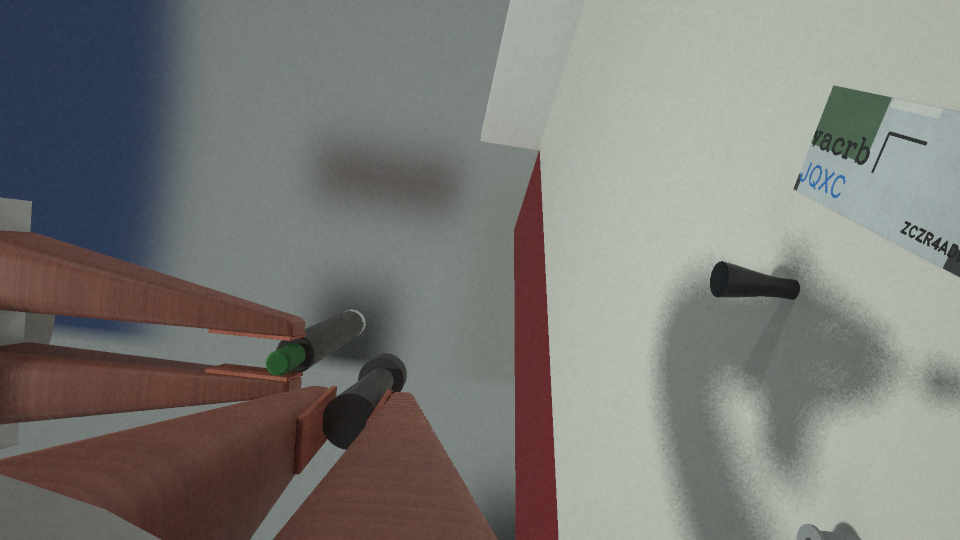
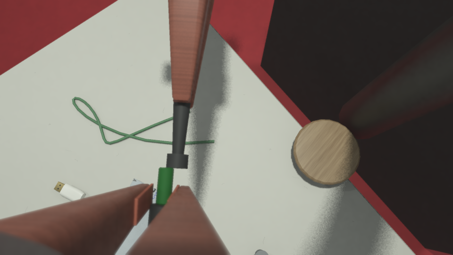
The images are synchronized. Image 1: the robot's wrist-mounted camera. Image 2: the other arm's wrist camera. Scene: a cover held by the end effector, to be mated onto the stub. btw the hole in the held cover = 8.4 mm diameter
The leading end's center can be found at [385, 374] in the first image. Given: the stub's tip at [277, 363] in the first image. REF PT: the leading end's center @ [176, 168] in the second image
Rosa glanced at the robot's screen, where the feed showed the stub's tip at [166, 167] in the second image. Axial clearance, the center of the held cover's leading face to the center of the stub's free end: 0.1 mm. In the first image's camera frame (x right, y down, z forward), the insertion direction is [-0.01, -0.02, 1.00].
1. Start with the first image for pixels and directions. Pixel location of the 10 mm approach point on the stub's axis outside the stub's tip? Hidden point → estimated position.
[266, 369]
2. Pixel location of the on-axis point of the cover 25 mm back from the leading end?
[372, 392]
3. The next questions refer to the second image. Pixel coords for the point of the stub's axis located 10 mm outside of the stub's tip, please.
[168, 148]
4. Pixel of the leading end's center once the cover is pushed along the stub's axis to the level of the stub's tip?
[176, 168]
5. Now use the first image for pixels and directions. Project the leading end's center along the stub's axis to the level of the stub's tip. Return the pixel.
[385, 374]
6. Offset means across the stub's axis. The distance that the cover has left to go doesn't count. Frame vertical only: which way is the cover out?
Toward the bottom
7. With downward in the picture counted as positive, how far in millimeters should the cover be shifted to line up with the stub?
-3.5 mm
